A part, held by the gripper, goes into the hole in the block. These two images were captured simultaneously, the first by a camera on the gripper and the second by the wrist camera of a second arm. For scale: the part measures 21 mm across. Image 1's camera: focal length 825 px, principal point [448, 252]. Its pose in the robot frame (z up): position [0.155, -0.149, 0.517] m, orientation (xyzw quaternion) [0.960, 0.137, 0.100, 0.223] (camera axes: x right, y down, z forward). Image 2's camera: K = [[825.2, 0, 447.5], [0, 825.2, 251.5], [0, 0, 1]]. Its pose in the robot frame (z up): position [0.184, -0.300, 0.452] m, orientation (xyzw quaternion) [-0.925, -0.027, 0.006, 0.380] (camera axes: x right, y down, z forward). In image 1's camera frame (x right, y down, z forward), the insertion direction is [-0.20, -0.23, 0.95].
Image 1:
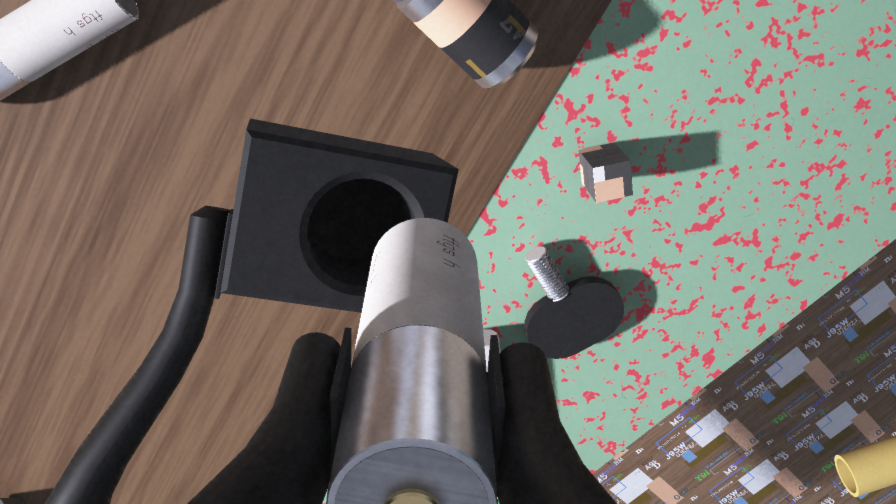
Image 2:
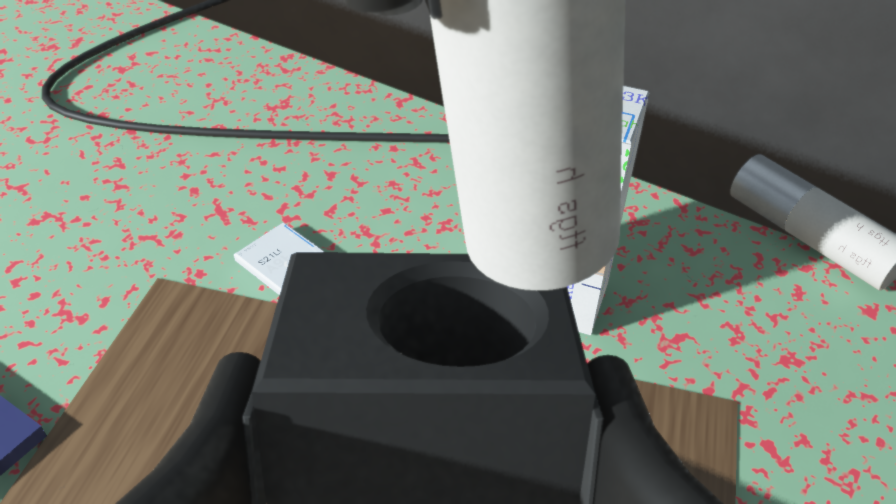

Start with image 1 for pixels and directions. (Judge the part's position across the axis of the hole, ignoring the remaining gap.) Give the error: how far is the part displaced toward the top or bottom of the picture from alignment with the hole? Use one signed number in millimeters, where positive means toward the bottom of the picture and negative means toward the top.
+4.0 mm

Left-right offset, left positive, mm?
-10.6 mm

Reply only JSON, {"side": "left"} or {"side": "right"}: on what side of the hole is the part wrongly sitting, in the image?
{"side": "right"}

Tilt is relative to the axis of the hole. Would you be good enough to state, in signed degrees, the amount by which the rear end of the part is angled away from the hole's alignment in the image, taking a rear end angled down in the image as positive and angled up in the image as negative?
+11°

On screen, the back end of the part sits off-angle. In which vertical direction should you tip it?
Up

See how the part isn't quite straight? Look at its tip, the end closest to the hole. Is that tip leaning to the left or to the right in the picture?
Right
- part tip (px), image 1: [424, 266]
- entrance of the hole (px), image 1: [363, 234]
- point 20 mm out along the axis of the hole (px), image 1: [375, 256]
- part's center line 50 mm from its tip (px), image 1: [417, 414]
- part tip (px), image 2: [541, 236]
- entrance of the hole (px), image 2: [457, 309]
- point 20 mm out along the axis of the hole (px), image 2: [461, 187]
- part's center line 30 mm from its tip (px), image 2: [529, 42]
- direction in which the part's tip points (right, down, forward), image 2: [0.13, 0.71, 0.69]
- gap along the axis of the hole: 13.5 mm
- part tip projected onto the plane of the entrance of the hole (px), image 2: [534, 316]
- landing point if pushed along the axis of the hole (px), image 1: [413, 250]
